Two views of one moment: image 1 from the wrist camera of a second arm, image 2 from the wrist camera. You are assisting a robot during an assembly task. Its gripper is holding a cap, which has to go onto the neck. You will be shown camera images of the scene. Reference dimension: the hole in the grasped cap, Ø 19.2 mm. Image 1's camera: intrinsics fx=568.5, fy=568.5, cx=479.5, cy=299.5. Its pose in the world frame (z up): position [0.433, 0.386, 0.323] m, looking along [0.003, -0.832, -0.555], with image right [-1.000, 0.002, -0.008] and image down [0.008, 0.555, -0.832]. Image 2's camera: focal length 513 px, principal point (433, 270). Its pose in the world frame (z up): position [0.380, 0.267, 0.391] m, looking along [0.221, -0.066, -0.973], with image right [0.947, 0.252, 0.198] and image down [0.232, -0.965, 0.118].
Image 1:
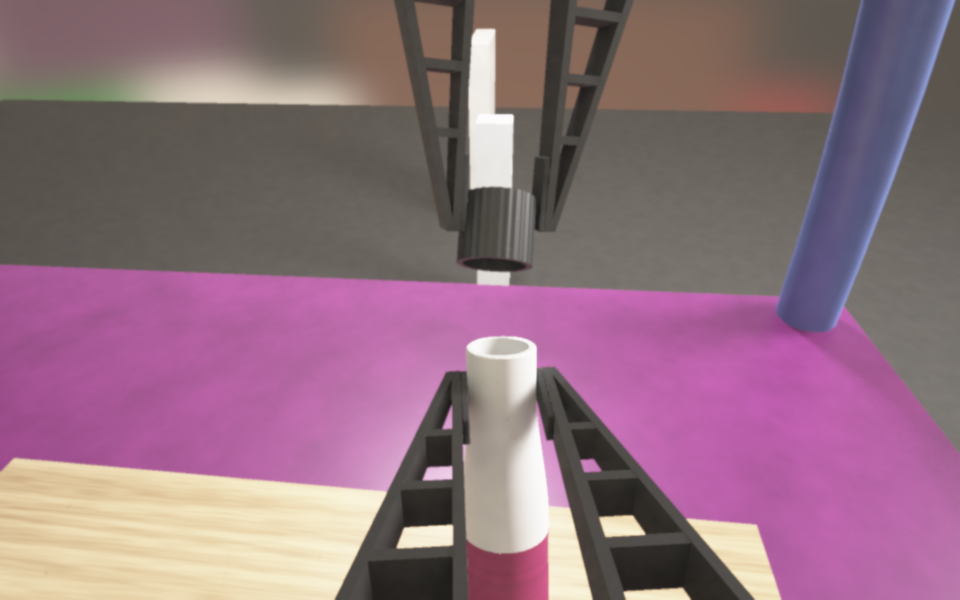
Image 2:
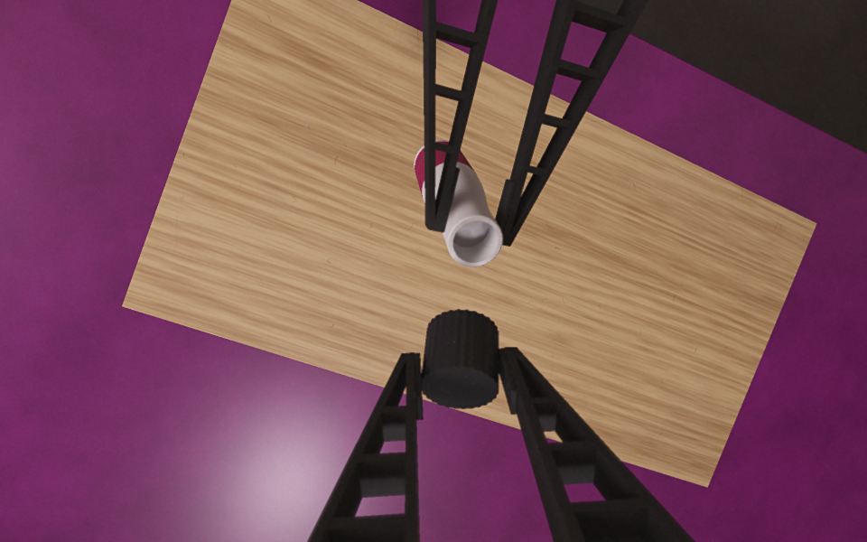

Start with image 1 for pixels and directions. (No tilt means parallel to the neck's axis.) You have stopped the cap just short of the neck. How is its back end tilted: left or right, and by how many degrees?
Right, 5°
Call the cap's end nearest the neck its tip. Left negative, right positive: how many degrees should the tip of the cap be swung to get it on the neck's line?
5°
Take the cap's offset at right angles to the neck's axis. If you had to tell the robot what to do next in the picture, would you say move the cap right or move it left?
I'd say move it right.
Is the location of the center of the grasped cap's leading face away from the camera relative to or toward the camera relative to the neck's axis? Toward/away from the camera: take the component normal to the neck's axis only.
away
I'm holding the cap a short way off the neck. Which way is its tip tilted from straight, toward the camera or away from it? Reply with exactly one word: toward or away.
toward
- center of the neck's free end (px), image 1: (500, 346)
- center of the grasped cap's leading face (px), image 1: (494, 265)
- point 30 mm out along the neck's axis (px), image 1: (498, 232)
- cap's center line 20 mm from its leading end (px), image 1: (498, 200)
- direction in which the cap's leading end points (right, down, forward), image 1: [-0.06, 0.99, -0.14]
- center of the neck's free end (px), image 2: (475, 242)
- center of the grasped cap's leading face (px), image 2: (462, 332)
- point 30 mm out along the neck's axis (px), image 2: (496, 286)
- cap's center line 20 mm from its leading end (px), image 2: (459, 387)
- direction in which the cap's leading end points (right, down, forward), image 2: [0.09, -0.71, 0.70]
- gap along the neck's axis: 17.7 mm
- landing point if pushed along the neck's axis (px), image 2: (454, 303)
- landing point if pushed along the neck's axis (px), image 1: (495, 322)
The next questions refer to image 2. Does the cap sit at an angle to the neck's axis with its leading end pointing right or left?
right
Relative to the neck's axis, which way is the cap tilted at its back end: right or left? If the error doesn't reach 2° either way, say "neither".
left
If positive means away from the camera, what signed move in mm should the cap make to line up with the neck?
-19.3 mm
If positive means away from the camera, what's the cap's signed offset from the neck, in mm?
+19.3 mm
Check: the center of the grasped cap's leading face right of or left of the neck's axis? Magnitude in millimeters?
left, 13.9 mm
